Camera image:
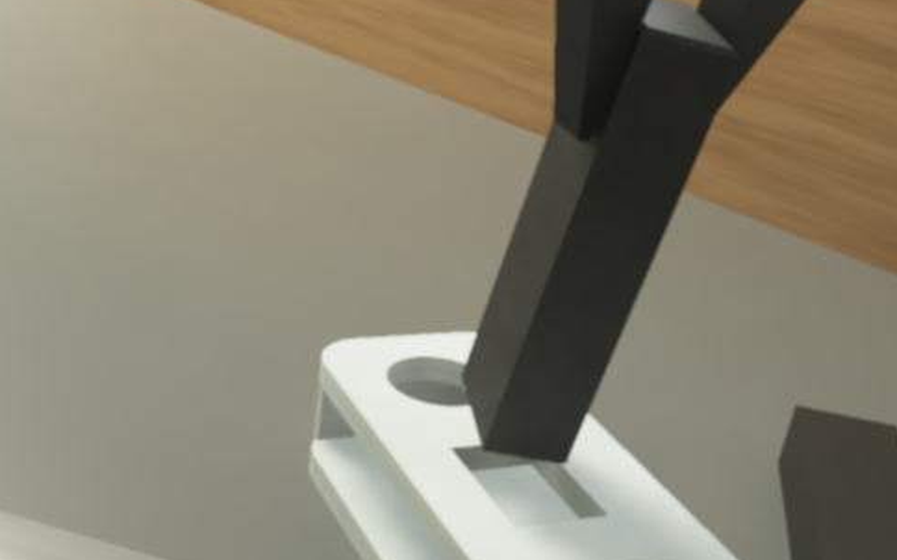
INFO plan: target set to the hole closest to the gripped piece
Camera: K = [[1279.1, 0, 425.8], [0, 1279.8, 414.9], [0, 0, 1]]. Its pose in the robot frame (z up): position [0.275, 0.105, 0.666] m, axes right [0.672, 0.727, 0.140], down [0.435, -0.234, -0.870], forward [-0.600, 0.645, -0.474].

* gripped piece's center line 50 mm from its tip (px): [586, 228]
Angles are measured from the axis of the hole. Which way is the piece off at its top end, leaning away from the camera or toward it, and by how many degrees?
Toward the camera, 2.1°
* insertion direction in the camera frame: [-0.14, 0.87, 0.47]
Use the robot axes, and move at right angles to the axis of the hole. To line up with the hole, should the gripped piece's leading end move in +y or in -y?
-y
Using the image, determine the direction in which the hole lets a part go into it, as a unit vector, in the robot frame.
[0.00, 0.00, -1.00]
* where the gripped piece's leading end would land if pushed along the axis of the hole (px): [503, 458]
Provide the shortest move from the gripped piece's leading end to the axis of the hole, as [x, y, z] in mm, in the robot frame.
[9.9, -2.4, 0.0]
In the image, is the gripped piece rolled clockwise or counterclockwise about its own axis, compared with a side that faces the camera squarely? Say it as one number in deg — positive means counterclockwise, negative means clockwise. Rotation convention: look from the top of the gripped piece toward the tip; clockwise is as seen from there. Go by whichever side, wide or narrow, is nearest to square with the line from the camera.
22.2
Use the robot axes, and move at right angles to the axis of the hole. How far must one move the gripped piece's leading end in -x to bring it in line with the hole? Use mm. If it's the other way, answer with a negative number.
-10
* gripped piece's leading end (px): [510, 422]
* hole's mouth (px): [526, 480]
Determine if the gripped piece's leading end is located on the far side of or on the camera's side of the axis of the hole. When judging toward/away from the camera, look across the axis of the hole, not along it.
far side
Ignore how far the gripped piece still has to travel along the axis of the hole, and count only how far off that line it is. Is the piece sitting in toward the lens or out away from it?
out
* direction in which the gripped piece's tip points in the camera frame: [-0.28, 0.81, 0.51]
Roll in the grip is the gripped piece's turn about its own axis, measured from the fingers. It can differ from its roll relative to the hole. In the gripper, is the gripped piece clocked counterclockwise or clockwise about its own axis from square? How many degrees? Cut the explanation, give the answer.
clockwise, 25.7°
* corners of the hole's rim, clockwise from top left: [449, 447], [537, 439], [608, 515], [515, 528]
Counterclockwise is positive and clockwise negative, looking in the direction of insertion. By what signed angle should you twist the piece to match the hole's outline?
+15.1°
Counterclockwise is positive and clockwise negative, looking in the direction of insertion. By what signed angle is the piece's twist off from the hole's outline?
-15.1°
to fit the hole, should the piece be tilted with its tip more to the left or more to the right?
right
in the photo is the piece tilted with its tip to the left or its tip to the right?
left
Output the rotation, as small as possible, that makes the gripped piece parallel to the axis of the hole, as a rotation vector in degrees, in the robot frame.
[4, -8, 0]
